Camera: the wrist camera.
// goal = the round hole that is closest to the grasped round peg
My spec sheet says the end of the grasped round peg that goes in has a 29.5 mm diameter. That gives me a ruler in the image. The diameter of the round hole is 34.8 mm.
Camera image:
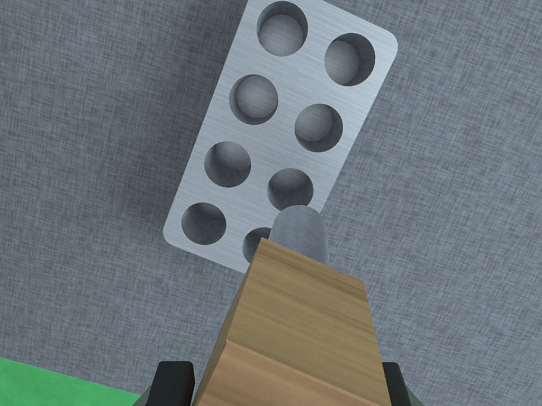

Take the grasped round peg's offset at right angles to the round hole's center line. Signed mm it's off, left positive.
-2.2 mm

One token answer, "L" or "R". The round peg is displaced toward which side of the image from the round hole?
R

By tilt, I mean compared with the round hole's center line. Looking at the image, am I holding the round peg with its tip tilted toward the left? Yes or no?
No

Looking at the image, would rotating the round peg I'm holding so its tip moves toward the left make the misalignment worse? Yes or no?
No

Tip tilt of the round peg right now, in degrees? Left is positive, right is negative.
-5°
